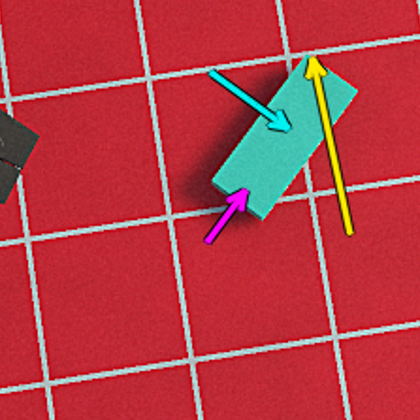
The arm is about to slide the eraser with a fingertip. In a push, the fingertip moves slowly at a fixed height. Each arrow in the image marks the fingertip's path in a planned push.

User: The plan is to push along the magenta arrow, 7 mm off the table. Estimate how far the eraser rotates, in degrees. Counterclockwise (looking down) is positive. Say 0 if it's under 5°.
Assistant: 0
